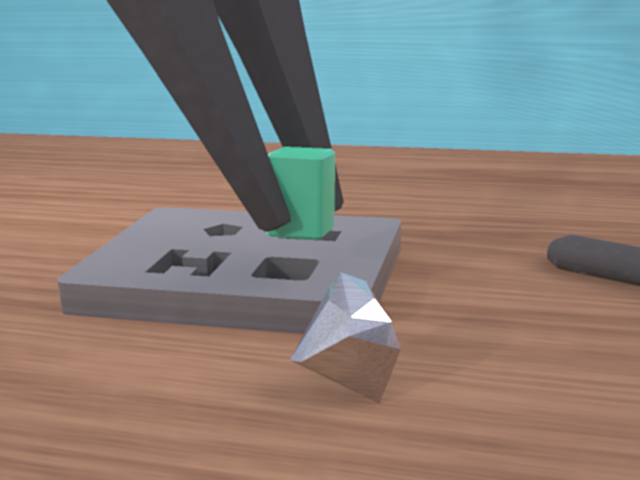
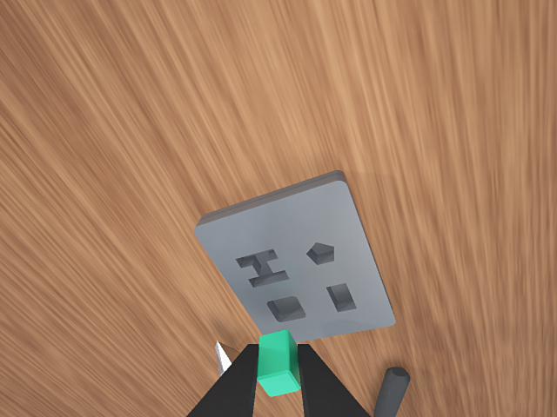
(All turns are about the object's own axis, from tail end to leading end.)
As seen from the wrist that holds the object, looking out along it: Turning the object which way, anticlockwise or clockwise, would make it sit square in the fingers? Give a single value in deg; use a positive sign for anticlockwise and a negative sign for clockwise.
-22
